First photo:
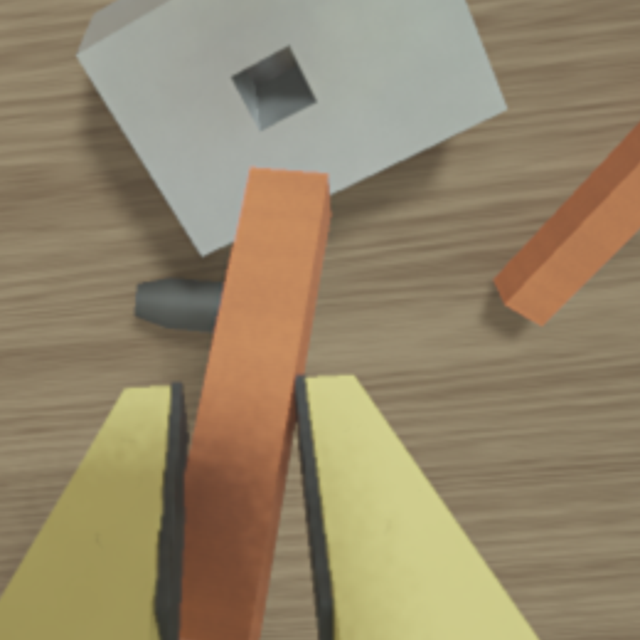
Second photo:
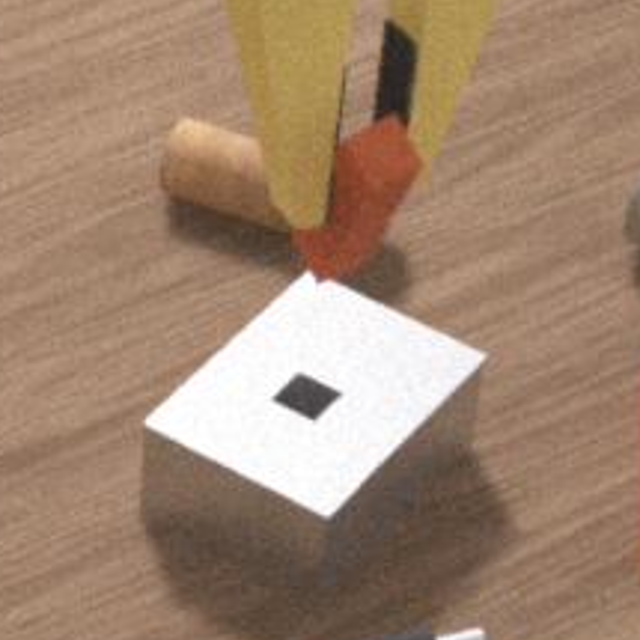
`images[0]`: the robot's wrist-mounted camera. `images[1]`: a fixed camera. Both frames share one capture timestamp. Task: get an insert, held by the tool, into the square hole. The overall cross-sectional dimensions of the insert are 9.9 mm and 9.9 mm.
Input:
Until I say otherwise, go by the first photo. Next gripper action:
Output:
Tilt the insert's rear end 16° right and 31° towards the camera, pivoting on its tip. Twist it 24° counterclockwise, as seen from its rear end. Move the insert 1.1 mm towards the camera. Then push it straight in.
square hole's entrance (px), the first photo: [274, 89]
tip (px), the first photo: [291, 192]
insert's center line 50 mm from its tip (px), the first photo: [217, 582]
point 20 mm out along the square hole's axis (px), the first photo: [280, 136]
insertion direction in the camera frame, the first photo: [0.03, -0.55, 0.83]
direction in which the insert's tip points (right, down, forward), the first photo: [0.20, -0.90, 0.39]
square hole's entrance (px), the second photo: [306, 396]
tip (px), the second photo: [328, 250]
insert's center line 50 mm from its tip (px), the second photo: [376, 164]
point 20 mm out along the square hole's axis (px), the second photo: [315, 316]
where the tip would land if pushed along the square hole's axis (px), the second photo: [311, 399]
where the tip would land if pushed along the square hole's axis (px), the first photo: [277, 95]
